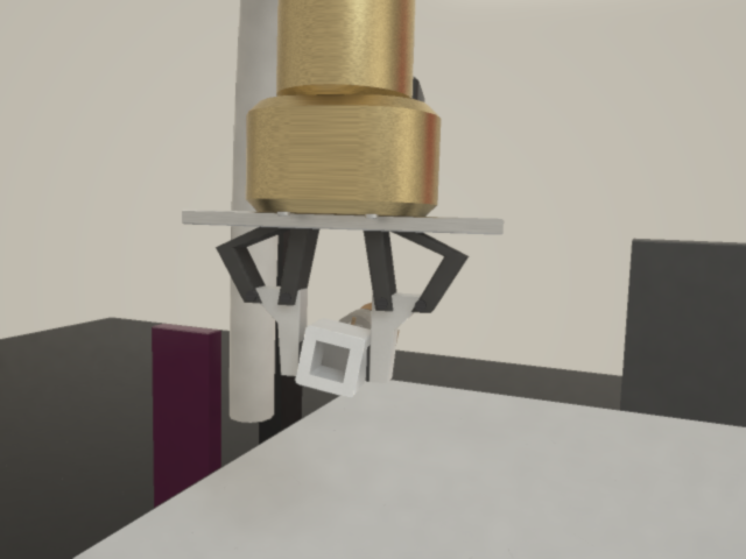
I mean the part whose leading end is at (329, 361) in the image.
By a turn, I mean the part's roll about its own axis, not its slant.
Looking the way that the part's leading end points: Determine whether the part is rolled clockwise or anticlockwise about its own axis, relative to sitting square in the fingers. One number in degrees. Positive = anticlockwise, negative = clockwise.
10

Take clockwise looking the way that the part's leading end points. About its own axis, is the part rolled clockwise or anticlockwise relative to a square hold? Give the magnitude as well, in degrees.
10° anticlockwise
